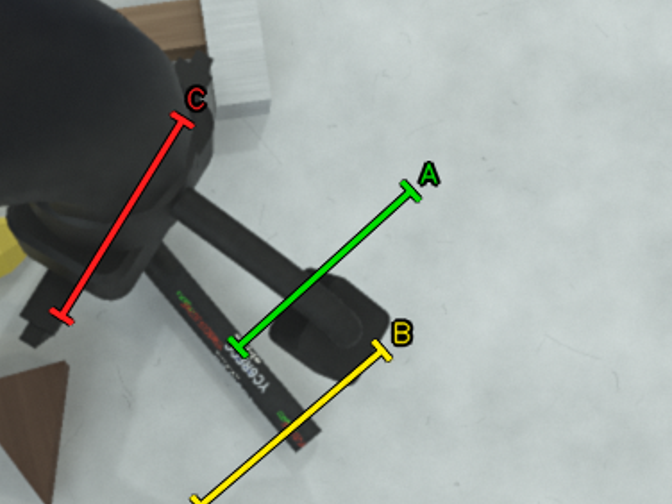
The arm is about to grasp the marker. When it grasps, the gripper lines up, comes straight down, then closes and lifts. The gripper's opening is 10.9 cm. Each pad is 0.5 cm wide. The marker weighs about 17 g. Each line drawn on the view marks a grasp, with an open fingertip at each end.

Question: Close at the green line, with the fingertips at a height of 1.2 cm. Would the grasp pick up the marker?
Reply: No.
